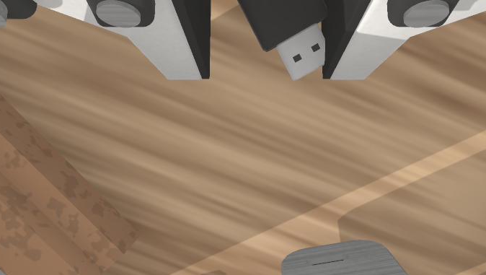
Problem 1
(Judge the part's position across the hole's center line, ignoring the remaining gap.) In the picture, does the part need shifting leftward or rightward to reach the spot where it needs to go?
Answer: It needs shifting leftward.
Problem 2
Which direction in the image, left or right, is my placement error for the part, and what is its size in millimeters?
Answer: Right, 3 mm
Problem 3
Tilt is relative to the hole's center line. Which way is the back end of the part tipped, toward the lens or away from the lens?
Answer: Toward the lens
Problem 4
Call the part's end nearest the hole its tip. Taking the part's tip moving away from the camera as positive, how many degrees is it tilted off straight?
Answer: 4°
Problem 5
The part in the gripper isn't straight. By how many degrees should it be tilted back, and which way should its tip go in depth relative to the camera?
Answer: 4°, tip toward the camera
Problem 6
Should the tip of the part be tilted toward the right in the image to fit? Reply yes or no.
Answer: no
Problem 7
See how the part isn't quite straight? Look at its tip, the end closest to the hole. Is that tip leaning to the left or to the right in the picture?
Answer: Right
